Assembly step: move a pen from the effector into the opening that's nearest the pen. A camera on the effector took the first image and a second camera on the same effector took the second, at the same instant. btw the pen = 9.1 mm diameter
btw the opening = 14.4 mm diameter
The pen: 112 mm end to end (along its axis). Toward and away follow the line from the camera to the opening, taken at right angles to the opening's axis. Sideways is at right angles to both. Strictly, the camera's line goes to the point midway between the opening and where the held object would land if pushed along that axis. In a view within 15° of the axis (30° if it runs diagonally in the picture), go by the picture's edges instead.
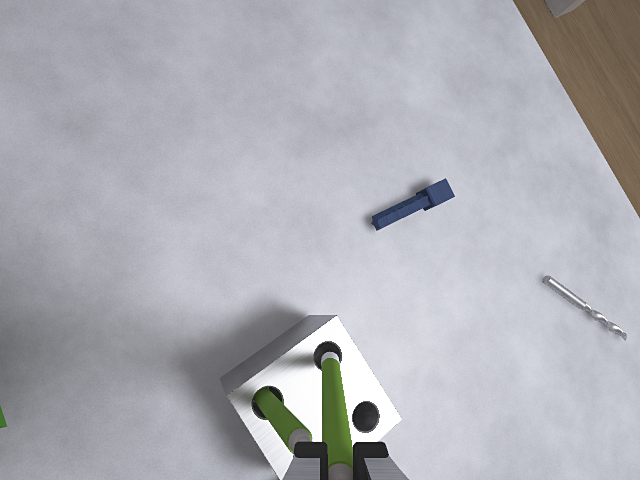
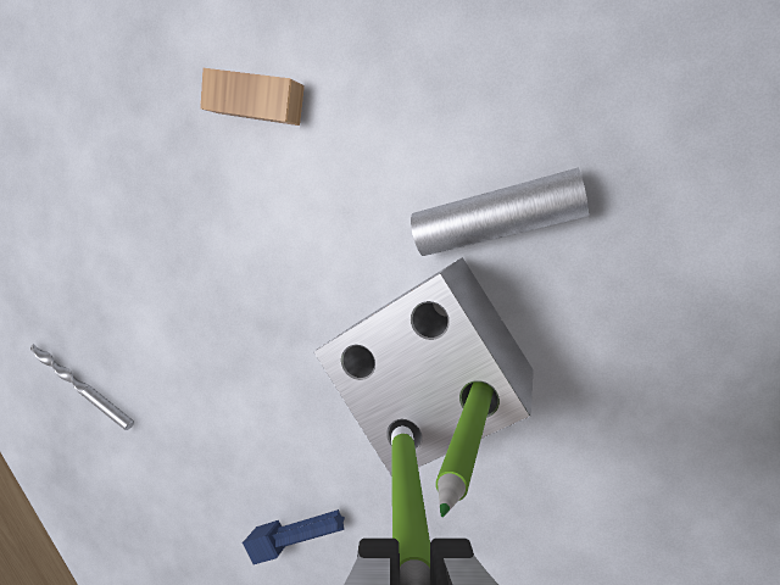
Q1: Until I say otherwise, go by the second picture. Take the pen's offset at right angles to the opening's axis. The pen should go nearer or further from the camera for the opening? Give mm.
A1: Further, 1.2 mm.

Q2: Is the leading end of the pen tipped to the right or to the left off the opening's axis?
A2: Left

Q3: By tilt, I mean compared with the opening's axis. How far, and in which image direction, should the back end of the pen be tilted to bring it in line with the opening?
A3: 10° to the left

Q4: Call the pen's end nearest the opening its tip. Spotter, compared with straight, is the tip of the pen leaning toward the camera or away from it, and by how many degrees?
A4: Away from the camera, 18°

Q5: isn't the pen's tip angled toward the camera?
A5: no

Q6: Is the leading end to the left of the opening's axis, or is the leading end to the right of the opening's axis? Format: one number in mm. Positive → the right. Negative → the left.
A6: -0.8
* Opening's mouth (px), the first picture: [328, 356]
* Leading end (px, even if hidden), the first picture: [330, 360]
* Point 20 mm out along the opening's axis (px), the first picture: [341, 360]
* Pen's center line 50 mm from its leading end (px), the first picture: [333, 400]
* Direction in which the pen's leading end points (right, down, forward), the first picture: [0.00, 0.00, 1.00]
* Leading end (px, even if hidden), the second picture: [402, 436]
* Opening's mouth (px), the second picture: [404, 436]
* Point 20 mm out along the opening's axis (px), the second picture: [390, 460]
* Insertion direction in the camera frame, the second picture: [0.30, -0.18, 0.94]
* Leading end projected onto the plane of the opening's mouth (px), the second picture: [404, 433]
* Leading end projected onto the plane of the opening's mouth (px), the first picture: [328, 359]

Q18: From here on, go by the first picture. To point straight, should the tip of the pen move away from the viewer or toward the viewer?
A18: toward

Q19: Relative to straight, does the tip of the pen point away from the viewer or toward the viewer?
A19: away
